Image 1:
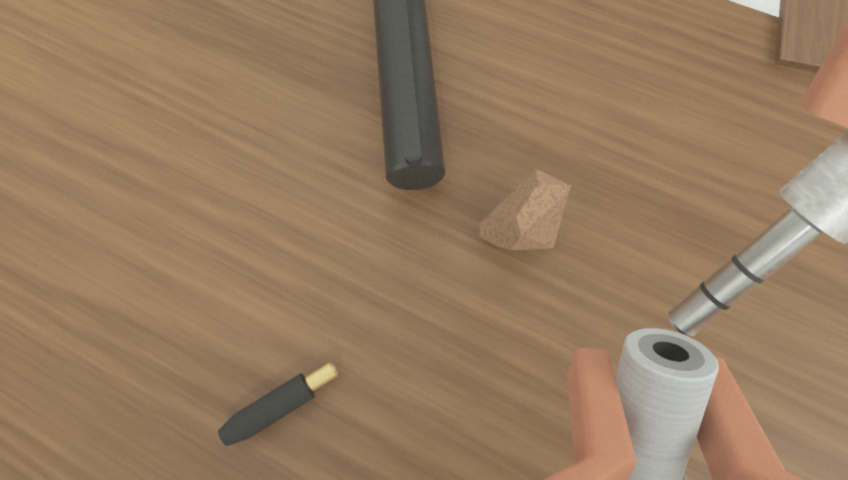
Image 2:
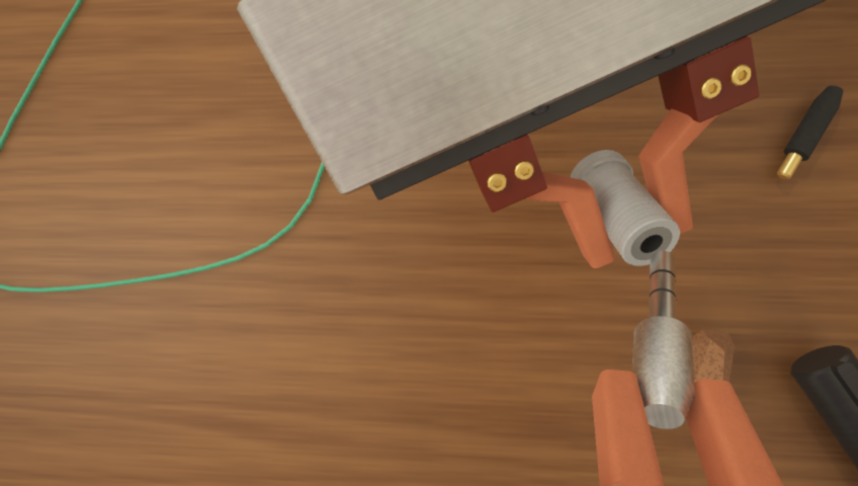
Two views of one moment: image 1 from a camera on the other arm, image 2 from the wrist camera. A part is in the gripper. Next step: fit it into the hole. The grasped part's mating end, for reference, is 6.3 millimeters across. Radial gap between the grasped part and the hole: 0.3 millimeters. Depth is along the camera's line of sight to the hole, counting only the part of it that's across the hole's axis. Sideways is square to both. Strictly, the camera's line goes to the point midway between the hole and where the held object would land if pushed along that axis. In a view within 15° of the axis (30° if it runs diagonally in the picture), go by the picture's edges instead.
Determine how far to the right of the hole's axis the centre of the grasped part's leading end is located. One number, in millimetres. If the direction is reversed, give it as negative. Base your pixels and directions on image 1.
0

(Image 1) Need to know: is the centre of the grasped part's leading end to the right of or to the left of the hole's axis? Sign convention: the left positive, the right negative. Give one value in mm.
0

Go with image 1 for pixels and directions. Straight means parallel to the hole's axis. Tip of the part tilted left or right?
Left

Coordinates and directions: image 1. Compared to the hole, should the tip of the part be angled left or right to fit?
Right.
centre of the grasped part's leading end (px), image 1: (678, 325)
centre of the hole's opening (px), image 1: (670, 351)
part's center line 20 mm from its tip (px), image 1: (762, 256)
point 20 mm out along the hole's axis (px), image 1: (695, 262)
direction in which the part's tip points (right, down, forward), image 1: [-0.49, 0.70, 0.53]
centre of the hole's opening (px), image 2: (651, 243)
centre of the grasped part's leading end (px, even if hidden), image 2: (662, 257)
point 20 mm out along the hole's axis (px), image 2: (689, 291)
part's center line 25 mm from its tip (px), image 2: (662, 320)
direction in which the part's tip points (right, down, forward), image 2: [0.32, -0.60, 0.73]
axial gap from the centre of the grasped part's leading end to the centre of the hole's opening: 6 mm
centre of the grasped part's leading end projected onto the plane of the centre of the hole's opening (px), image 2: (651, 243)
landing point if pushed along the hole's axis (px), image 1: (670, 351)
